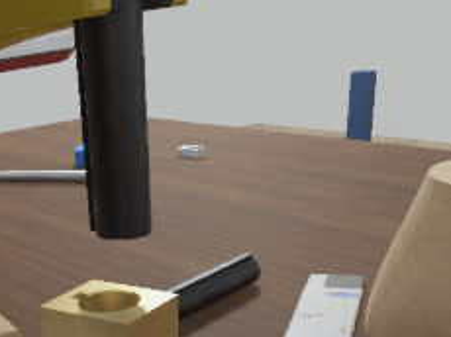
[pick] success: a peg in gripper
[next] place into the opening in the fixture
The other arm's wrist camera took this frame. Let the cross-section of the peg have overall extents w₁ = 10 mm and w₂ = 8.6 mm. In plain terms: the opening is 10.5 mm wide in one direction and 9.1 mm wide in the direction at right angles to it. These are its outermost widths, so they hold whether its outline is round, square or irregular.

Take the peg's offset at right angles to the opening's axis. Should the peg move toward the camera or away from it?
toward
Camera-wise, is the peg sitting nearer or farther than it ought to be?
farther
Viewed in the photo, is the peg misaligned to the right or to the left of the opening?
Right
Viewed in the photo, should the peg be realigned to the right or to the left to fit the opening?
Left
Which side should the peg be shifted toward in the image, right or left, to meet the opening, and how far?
Left, 3.0 mm
